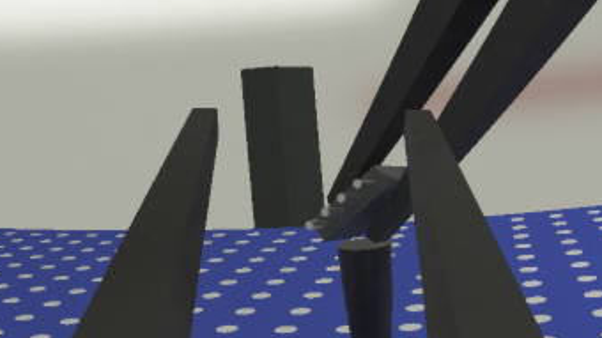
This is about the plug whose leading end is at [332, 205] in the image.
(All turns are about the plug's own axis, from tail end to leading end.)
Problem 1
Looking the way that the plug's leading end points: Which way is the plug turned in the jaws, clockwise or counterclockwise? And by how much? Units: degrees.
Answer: 15.0° counterclockwise
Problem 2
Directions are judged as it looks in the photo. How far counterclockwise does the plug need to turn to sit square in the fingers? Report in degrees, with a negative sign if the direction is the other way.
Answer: 15.0
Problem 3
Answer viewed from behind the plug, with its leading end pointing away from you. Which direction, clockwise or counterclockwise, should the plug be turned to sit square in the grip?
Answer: clockwise
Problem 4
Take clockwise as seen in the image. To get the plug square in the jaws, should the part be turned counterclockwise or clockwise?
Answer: counterclockwise
